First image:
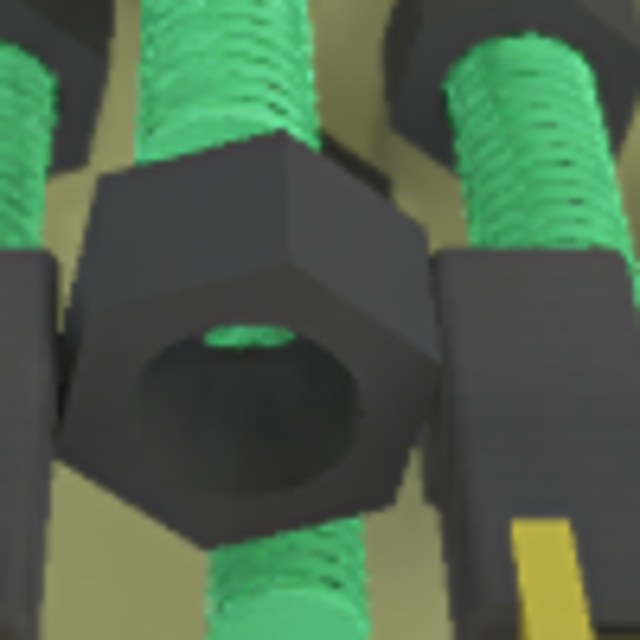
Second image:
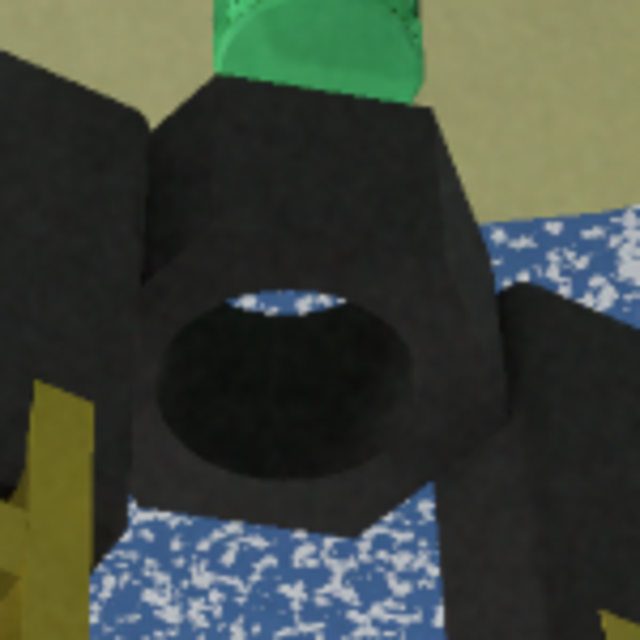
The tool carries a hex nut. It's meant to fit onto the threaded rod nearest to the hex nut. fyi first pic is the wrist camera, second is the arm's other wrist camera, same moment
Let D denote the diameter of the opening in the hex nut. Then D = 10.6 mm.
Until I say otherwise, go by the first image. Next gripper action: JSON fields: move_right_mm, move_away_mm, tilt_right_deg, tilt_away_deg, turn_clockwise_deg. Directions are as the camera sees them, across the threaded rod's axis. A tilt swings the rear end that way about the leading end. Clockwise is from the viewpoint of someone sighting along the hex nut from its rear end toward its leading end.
{"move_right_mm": -0.8, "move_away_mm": 2.0, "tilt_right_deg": 0, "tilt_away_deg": 0, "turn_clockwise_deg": 0}
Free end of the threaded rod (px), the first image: (226, 183)
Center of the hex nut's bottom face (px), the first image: (242, 267)
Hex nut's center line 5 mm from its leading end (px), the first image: (244, 350)
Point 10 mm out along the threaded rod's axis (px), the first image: (228, 336)
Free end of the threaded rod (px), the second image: (318, 74)
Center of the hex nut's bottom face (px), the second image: (285, 224)
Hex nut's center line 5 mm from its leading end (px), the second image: (286, 317)
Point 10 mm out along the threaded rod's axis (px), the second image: (324, 244)
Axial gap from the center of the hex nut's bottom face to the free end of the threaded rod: 8 mm
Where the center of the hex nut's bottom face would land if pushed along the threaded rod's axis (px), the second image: (283, 97)
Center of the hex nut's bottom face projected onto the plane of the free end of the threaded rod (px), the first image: (240, 154)
